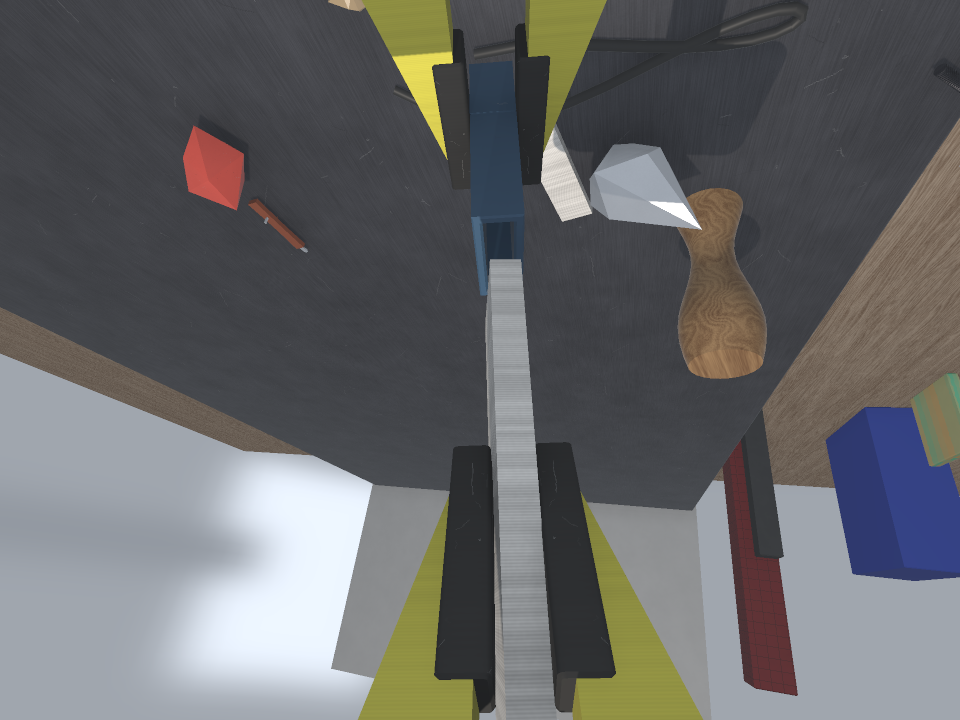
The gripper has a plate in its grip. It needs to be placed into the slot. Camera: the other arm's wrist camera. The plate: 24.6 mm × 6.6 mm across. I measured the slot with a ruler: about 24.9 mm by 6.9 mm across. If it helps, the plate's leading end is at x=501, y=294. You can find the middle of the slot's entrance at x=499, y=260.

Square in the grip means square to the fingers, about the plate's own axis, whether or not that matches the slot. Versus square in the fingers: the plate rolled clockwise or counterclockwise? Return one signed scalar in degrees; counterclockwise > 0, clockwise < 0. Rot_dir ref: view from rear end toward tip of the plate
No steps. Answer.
-6

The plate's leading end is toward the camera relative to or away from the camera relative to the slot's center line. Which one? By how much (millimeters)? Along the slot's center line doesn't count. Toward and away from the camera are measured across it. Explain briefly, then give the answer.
Tip at x=501, y=294, slot at x=499, y=260
Gap along the axis ≈ 9.9 mm
Pushed straight in, it lands at x=499, y=260
Its miss has a component of 0.1 px toward the camera
Scale that way ≈ 2.62 px/mm
Offset = 0.1 / 2.62 = 0.0 mm
=> 0.0 mm

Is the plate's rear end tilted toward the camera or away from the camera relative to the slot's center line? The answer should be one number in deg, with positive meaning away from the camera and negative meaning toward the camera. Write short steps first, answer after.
Tip at x=501, y=294
50 mm back along its center line: x=512, y=516
If it were straight, that would be at x=511, y=518
The difference has a component of 1.7 px toward the camera
At about 0.76 px/mm, that's 1.7 / 0.76 = 2.2 mm
Its rear end leans asin(2.2 / 50) = 3° that way, so its tip points away from the camera
=> -3

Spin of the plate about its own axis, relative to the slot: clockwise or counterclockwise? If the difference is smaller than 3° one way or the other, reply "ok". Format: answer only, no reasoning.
Clockwise
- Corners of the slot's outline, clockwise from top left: x=482, y=225, x=513, y=223, x=514, y=289, x=488, y=290
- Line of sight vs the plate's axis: 53°
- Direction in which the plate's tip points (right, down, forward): [-0.02, -0.87, 0.48]
